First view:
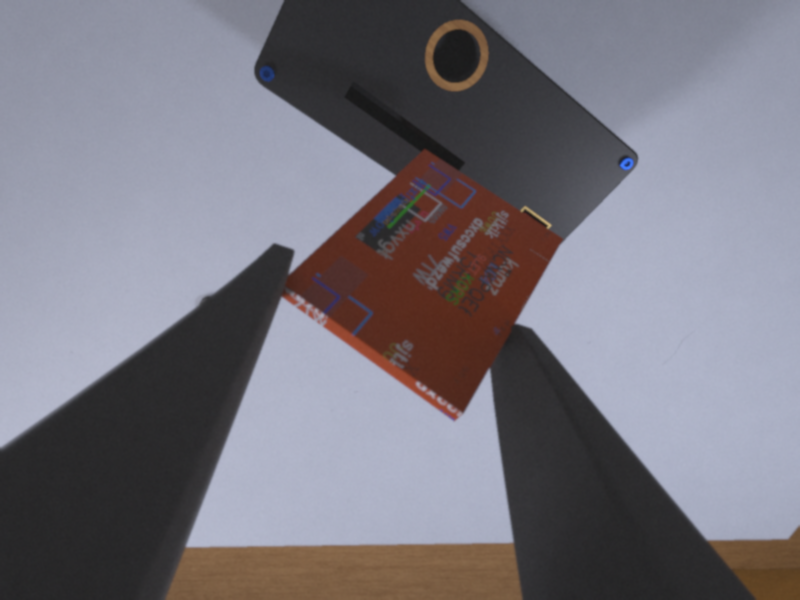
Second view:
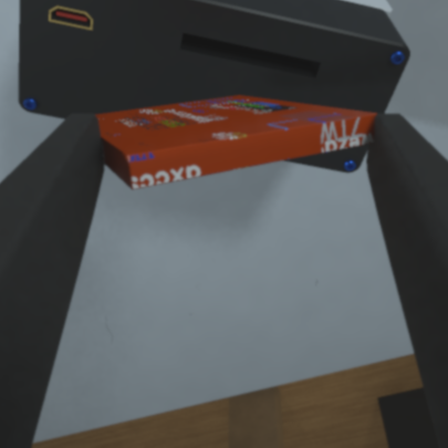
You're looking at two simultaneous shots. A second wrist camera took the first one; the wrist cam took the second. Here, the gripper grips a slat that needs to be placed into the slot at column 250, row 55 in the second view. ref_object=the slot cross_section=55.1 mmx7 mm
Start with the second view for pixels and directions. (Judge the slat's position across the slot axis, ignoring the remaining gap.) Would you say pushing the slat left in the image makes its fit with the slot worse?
Yes

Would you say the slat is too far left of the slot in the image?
Yes

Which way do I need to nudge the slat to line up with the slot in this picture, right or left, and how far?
Right, 29.2 mm

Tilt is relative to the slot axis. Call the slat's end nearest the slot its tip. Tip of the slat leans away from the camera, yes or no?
Yes

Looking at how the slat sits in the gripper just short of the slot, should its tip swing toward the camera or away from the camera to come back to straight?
Its tip should swing 28° toward the camera.

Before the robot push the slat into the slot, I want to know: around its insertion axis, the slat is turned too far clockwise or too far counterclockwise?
Too far counterclockwise

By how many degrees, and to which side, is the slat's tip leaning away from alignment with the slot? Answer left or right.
21 degrees, left
